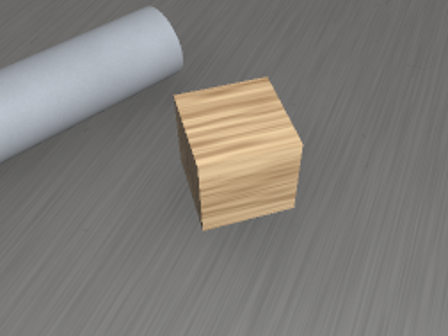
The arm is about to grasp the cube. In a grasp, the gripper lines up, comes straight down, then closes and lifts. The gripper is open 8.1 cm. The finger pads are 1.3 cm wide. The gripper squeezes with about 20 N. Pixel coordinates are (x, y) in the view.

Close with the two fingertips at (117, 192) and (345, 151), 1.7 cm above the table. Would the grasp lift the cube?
Yes.
